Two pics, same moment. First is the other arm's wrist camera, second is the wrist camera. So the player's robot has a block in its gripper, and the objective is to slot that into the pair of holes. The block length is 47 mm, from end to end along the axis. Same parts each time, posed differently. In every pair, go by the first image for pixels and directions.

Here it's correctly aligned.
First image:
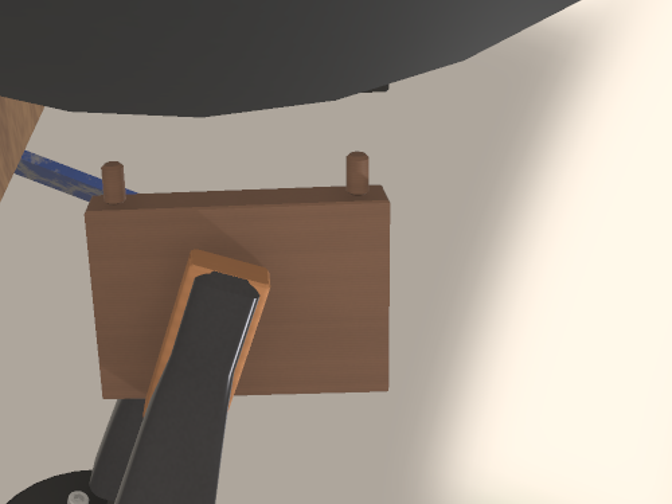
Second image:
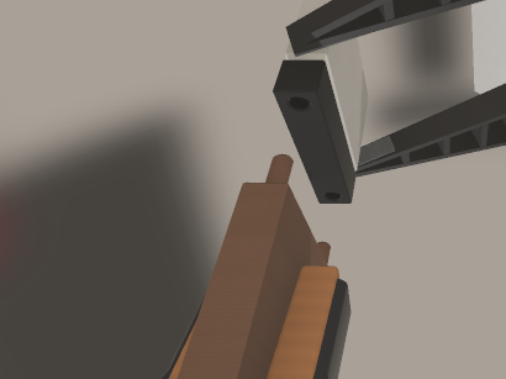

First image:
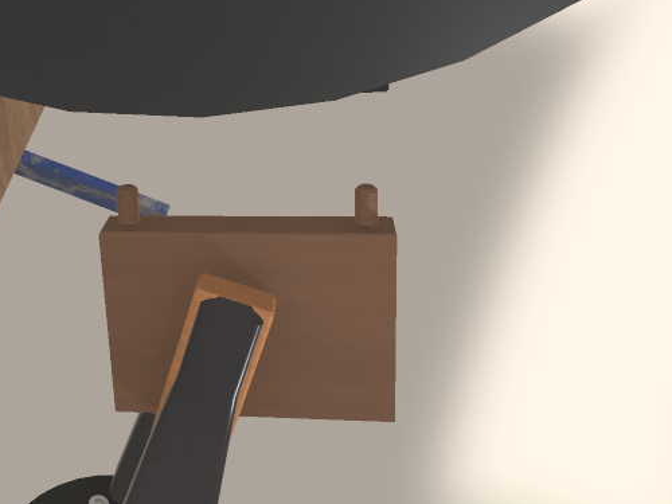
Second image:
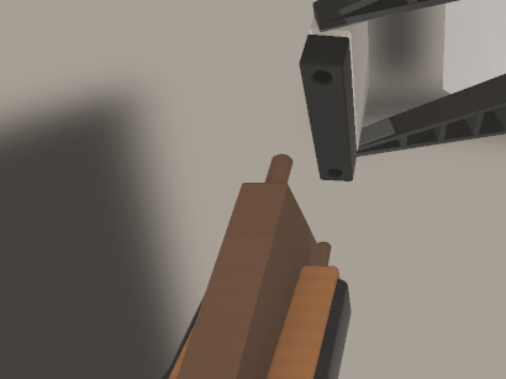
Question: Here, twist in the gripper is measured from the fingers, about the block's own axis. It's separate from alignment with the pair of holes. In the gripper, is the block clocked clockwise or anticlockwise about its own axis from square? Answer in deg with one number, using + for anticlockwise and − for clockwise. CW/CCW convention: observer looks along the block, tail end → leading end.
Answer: 0

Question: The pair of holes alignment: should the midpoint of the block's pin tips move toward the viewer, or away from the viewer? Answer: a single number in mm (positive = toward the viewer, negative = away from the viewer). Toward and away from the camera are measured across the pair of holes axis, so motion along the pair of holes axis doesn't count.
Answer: 1.8
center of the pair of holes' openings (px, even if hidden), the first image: [230, 91]

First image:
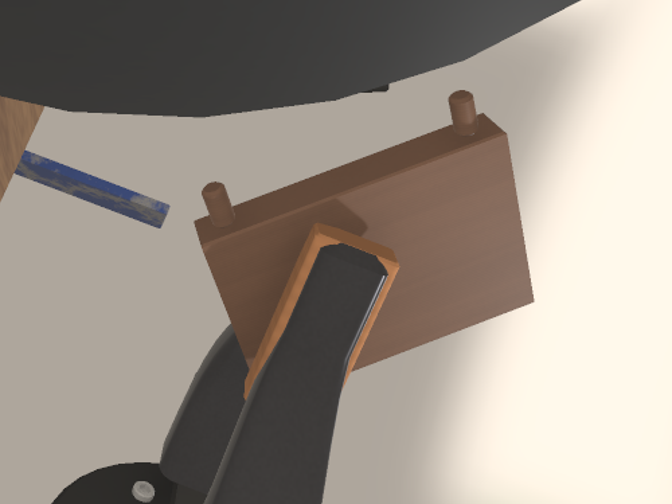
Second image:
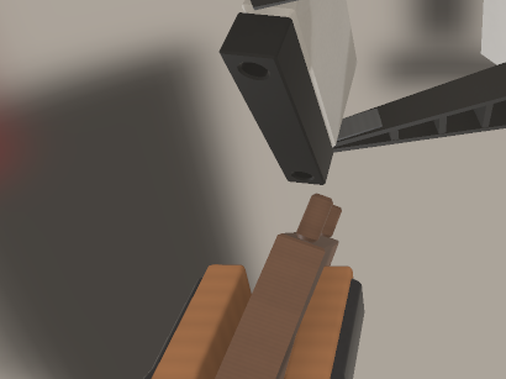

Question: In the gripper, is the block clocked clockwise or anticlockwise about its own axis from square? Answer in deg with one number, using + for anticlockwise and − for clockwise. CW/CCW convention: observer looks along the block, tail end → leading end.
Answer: -10

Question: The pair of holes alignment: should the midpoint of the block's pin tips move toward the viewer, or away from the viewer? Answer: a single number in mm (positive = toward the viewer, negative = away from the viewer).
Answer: -8.4
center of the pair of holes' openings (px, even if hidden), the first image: [230, 91]

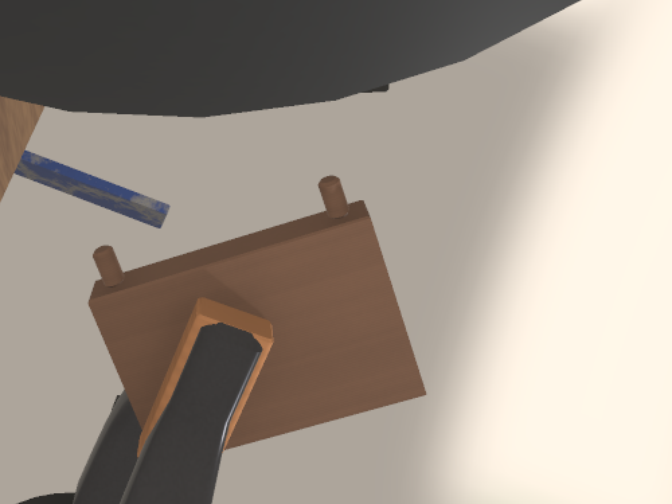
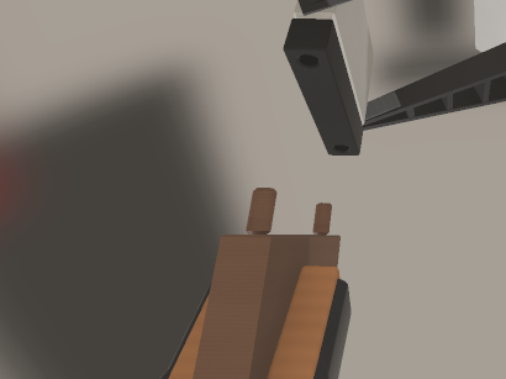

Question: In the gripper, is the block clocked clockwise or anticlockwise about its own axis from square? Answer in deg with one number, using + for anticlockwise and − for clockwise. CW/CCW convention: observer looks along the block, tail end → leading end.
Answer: 0

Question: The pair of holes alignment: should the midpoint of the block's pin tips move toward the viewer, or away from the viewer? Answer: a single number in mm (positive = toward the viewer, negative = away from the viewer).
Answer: 0.9
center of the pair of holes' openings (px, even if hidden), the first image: [230, 91]

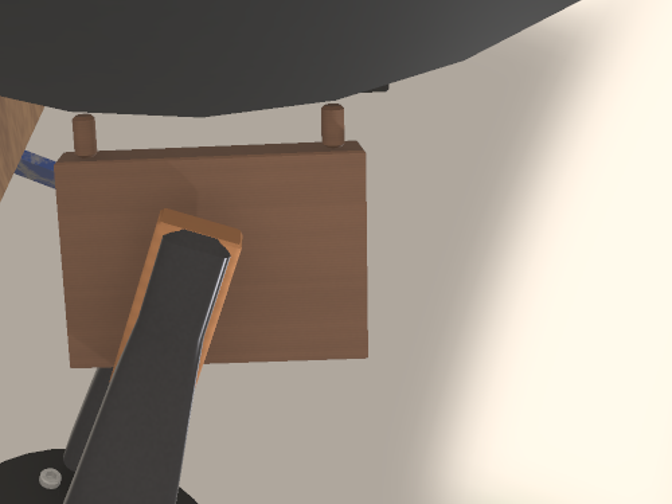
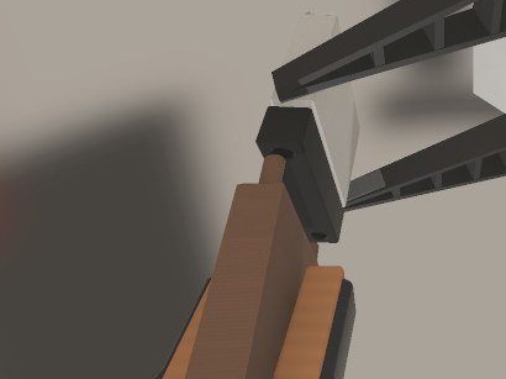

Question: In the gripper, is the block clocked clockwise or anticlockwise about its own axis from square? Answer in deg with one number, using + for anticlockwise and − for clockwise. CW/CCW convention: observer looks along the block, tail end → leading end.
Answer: -2

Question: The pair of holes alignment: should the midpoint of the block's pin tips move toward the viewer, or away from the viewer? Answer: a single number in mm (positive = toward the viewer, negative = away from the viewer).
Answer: 0.2
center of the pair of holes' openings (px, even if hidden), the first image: [230, 91]

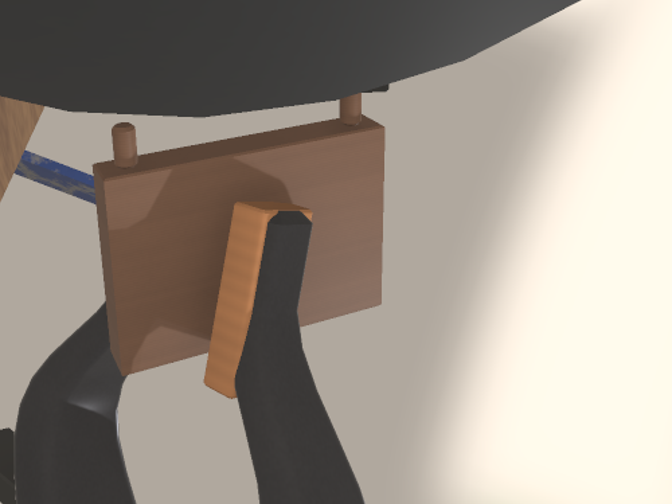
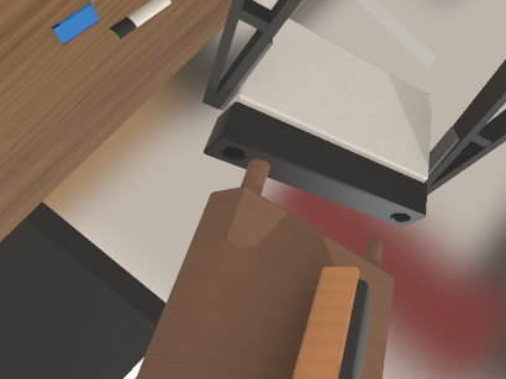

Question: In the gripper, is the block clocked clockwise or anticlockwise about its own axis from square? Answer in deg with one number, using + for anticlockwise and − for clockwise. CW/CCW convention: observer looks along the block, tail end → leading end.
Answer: 25

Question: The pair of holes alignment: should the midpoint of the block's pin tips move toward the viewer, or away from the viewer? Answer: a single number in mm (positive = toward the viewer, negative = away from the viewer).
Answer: 1.6
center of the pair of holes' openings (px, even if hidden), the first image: [230, 91]
